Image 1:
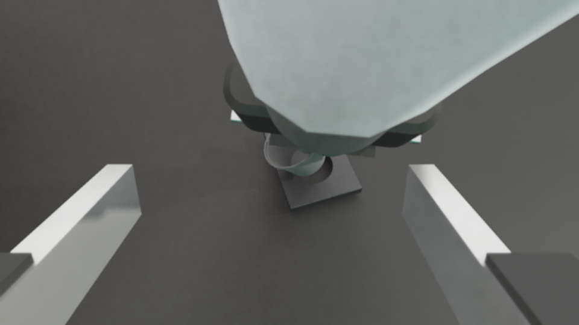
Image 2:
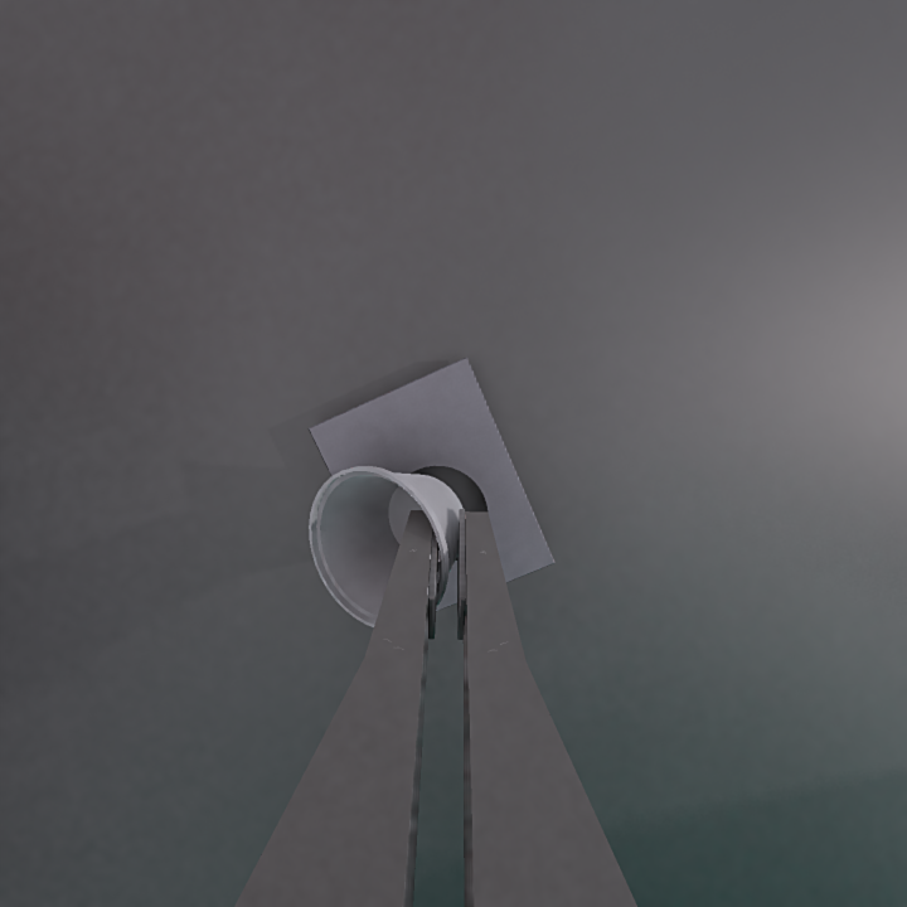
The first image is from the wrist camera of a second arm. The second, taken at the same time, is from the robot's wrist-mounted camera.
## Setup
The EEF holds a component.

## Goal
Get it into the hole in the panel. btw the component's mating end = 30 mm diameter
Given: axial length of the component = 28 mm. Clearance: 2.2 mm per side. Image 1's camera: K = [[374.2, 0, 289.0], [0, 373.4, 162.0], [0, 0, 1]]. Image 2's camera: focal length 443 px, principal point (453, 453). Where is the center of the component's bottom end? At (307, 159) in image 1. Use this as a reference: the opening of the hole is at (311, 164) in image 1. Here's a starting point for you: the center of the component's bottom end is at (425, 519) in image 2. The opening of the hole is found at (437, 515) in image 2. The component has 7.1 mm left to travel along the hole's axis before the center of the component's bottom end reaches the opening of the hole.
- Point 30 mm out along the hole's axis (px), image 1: (313, 142)
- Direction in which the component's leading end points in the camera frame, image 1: [0.46, 0.48, 0.74]
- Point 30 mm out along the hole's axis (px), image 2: (431, 545)
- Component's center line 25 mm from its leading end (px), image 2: (377, 547)
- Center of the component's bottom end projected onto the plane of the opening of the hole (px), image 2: (427, 514)
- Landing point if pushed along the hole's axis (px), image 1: (307, 163)
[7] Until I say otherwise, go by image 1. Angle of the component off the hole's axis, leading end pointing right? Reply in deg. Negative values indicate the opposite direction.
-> 28
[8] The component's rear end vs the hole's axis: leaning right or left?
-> Left
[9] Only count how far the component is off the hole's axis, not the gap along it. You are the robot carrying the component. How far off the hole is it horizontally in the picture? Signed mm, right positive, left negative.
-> -4 mm
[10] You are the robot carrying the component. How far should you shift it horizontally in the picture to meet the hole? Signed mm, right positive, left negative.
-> +4 mm
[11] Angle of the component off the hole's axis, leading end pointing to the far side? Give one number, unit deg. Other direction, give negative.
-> 3
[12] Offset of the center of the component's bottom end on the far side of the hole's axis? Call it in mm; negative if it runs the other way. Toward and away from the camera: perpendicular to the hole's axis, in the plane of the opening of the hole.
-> 1
